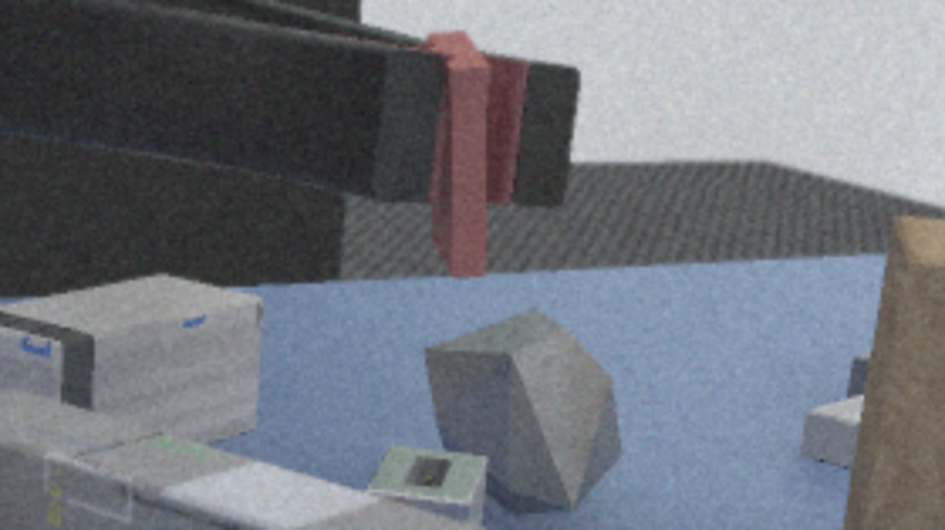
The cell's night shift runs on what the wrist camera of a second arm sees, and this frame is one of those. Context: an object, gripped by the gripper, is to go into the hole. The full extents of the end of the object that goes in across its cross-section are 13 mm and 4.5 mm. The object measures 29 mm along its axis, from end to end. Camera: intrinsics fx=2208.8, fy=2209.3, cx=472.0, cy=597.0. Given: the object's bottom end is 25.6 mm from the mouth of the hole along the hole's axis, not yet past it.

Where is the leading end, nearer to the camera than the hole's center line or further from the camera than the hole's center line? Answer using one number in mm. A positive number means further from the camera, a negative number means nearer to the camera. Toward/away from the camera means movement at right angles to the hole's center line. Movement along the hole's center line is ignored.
14.4
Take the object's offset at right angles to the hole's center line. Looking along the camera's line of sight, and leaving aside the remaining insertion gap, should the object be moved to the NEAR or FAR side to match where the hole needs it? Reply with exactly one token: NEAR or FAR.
NEAR
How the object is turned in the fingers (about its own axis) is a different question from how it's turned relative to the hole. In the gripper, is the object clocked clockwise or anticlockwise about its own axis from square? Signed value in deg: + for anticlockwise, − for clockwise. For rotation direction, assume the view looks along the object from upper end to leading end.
-28.9
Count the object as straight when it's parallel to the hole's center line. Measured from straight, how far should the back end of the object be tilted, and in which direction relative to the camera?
12.8°, away from the camera
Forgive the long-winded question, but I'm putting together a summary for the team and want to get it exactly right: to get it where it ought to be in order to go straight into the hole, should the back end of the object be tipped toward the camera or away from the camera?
Away
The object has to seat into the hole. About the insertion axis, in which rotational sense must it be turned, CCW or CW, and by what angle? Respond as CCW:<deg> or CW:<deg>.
CW:20.1
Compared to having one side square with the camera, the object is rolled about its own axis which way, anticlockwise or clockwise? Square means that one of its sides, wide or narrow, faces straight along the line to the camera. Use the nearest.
Anticlockwise
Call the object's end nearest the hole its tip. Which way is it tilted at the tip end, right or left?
right
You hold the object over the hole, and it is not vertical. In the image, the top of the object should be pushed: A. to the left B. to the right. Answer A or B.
B
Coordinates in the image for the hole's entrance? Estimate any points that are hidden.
[428, 471]
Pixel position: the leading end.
[458, 259]
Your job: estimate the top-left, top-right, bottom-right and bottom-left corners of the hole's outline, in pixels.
[416, 455], [452, 460], [440, 488], [402, 483]
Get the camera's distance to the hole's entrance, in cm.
29.0 cm
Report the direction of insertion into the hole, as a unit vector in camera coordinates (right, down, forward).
[-0.10, 0.94, 0.34]
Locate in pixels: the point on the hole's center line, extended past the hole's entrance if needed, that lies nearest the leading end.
[446, 279]
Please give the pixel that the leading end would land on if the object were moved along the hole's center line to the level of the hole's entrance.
[440, 443]
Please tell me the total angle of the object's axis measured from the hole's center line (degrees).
13.8 degrees
